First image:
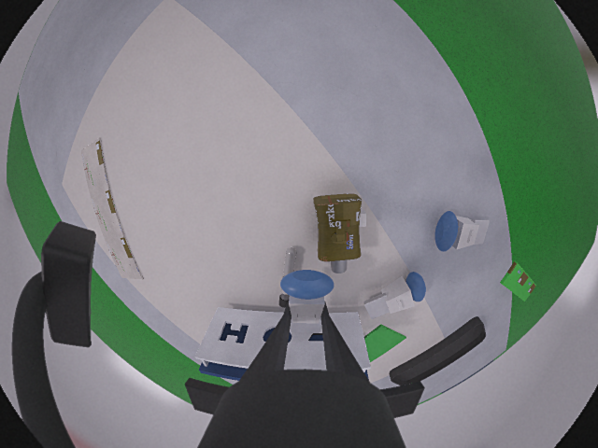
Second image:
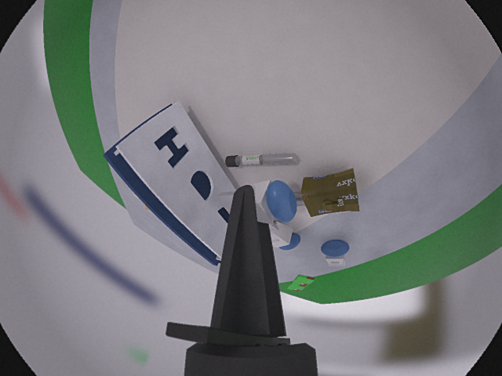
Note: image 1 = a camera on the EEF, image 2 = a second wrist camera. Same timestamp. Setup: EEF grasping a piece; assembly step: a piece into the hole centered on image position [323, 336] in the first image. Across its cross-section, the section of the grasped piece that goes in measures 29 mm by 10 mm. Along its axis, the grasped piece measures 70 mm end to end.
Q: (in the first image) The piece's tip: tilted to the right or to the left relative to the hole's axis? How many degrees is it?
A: 1° left

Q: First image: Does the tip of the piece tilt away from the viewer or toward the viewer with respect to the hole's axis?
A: Away

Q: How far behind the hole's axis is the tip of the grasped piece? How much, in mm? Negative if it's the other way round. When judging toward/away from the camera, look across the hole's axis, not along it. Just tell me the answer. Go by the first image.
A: 2.9

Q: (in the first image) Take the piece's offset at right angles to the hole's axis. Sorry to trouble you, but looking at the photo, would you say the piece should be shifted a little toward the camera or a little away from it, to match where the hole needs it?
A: toward

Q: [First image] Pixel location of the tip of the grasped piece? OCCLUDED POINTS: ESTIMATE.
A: [305, 329]

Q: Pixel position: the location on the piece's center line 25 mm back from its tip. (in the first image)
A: [306, 313]

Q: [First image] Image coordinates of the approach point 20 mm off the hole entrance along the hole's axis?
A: [324, 324]

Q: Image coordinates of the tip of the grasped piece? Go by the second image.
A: [225, 202]

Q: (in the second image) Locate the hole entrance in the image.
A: [226, 216]

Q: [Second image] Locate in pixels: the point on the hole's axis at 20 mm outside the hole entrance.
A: [241, 216]

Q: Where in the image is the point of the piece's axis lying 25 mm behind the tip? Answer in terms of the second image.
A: [246, 202]

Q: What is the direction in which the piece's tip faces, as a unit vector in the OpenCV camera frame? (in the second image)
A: [-0.84, 0.04, 0.54]

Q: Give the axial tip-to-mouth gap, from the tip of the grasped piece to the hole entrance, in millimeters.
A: 8.2

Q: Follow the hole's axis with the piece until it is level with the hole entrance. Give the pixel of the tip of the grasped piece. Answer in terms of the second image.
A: [219, 202]

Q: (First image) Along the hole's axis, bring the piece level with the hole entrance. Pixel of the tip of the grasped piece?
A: [305, 334]
